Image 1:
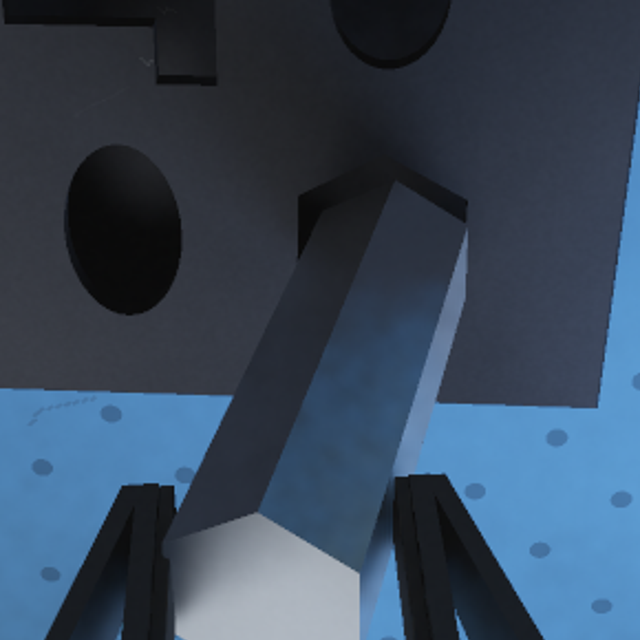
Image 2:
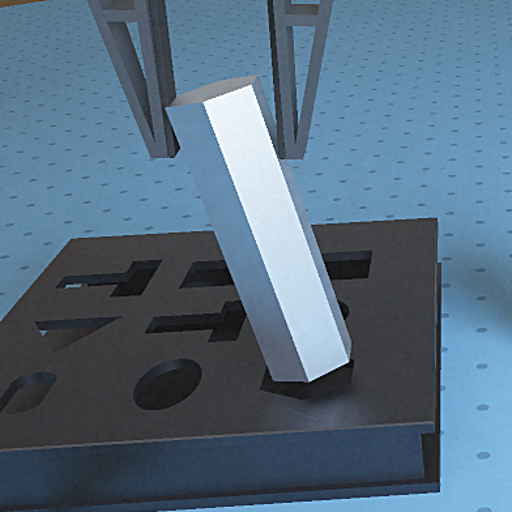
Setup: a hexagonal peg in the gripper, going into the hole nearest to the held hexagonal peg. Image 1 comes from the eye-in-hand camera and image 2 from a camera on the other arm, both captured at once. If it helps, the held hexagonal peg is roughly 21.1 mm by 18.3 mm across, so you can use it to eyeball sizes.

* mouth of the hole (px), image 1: [380, 240]
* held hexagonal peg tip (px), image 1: [394, 255]
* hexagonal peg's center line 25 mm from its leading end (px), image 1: [352, 363]
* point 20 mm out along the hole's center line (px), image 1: [380, 327]
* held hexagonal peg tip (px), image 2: [313, 361]
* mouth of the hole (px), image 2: [308, 374]
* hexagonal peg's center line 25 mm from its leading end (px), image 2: [277, 265]
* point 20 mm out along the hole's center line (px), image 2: [296, 297]
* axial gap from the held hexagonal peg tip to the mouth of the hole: 3.4 mm
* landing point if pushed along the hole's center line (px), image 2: [315, 374]
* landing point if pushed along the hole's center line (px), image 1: [393, 241]
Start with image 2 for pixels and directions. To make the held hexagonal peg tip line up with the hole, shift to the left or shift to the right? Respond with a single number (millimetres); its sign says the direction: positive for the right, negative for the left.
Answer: -1.6
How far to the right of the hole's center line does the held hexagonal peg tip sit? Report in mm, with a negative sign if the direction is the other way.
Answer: 1.6
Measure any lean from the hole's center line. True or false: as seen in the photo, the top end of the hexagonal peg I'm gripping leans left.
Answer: True
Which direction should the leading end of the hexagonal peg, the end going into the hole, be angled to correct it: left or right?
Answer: left
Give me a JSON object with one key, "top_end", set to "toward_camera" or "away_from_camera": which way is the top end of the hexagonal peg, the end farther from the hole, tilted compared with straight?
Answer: {"top_end": "away_from_camera"}
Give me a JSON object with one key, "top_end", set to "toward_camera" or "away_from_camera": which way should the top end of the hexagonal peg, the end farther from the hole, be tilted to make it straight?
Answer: {"top_end": "toward_camera"}
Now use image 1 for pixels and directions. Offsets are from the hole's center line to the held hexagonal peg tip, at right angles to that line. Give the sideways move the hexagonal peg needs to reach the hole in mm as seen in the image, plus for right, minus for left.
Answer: -1.7 mm
